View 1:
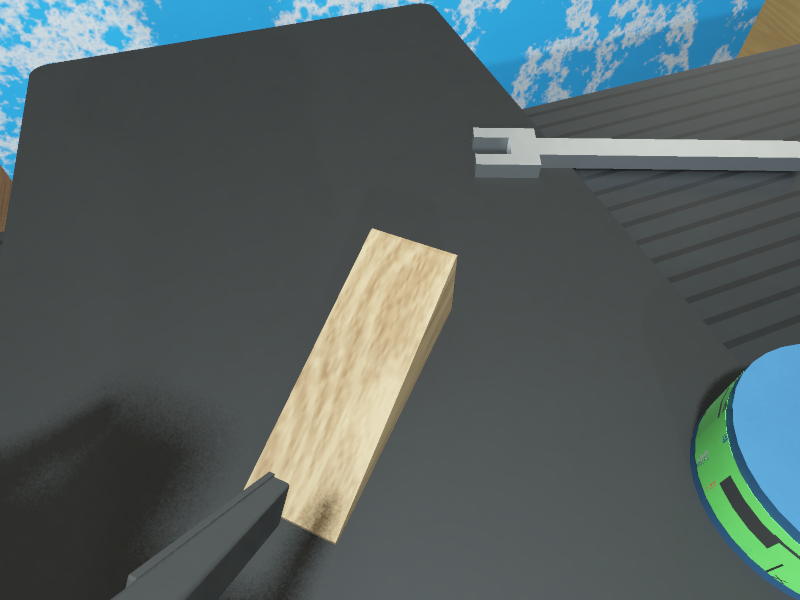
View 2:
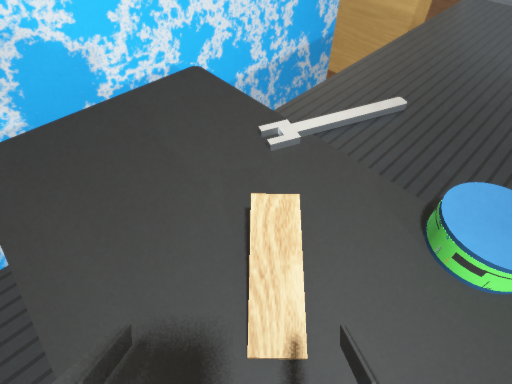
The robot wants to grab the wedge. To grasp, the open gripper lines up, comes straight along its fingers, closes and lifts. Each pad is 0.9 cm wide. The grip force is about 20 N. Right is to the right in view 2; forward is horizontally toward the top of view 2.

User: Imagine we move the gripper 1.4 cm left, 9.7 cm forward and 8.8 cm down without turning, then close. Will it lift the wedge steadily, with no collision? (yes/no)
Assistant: no

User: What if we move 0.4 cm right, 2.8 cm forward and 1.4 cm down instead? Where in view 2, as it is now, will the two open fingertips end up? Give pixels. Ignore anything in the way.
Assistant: (161, 285) and (331, 285)

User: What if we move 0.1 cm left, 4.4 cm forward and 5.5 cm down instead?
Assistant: (174, 289) and (309, 289)
